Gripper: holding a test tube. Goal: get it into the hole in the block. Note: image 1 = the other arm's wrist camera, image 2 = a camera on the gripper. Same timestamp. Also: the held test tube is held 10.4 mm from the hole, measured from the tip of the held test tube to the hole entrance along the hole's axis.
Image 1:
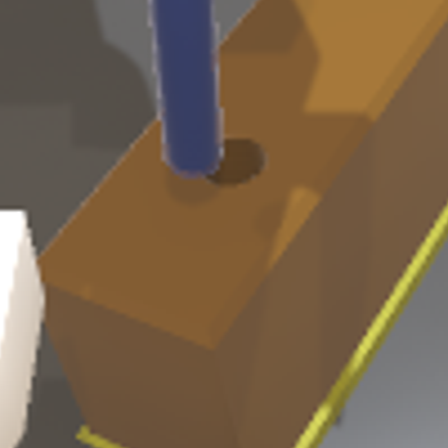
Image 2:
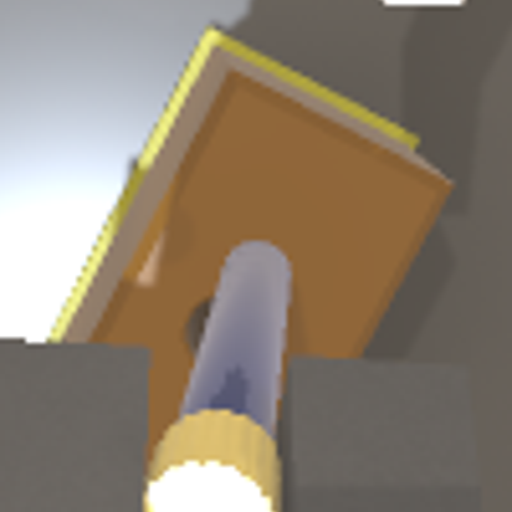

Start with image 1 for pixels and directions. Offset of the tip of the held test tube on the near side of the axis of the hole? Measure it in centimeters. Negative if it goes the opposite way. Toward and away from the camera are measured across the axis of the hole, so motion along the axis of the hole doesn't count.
0.93
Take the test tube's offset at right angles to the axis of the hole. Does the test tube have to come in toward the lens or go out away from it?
out
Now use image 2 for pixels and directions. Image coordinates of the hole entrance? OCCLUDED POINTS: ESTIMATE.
(226, 334)
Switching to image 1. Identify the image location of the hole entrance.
(232, 158)
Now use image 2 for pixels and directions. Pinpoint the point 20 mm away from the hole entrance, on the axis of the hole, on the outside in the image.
(235, 373)
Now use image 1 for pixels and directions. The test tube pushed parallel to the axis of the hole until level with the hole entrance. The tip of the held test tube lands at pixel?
(205, 209)
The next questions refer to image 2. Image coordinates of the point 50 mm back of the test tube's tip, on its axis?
(236, 373)
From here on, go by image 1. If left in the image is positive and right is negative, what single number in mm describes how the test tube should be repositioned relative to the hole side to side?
-5.5 mm
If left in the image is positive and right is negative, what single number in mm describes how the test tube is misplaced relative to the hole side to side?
+5.5 mm
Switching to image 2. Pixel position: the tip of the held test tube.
(257, 272)
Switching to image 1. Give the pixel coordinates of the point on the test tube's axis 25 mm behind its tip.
(183, 21)
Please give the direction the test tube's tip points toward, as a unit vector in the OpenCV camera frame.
[-0.01, 0.71, 0.70]
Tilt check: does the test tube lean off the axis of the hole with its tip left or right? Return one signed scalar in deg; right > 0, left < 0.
-6
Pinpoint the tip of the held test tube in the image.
(193, 159)
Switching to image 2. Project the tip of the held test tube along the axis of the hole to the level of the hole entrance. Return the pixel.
(251, 256)
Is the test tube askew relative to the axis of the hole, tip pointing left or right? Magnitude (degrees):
Right, 6°
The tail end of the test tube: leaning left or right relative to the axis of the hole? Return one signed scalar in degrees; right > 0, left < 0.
-6
